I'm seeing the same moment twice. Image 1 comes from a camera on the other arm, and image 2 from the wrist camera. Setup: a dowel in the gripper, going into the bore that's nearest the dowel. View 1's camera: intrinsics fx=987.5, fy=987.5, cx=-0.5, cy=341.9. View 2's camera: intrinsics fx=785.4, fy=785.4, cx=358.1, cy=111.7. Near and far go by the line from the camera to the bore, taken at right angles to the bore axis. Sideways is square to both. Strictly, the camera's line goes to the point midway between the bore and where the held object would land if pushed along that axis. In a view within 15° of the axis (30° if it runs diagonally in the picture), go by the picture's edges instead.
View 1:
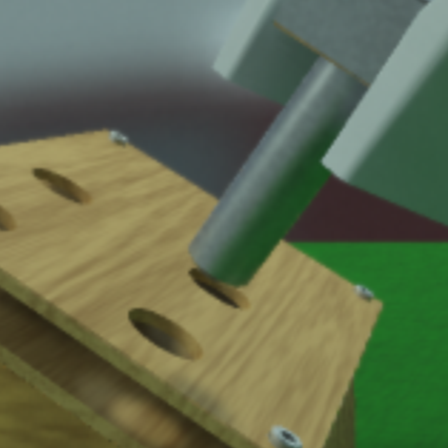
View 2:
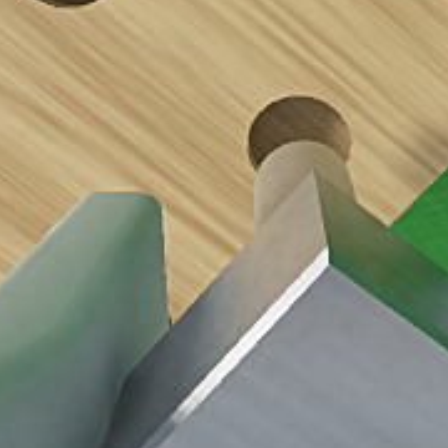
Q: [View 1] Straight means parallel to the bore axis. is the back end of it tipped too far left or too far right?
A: right
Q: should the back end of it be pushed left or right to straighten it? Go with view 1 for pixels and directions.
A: left
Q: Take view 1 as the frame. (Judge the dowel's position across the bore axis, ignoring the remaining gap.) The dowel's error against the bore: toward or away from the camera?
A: Toward
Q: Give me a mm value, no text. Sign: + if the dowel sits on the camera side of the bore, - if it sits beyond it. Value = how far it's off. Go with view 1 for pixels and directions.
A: 1
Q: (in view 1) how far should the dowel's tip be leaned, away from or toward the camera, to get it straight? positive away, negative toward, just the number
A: -6°
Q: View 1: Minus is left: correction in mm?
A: -1 mm
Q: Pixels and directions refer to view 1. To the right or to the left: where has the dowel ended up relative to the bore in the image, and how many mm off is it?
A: To the right, 1 mm
